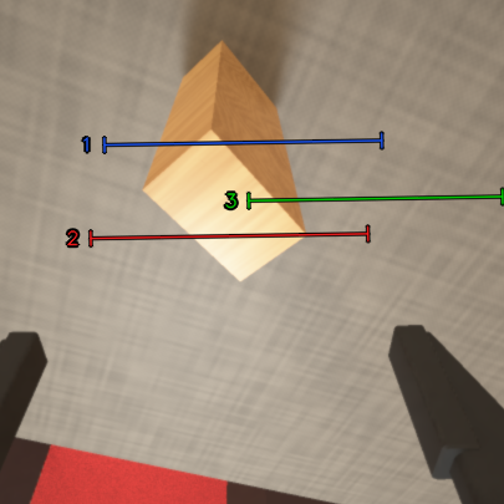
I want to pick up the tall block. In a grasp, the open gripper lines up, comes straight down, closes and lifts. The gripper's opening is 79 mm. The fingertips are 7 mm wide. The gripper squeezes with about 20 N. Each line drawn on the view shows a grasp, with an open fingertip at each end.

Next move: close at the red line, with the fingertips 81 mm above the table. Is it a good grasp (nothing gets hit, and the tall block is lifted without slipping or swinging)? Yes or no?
No
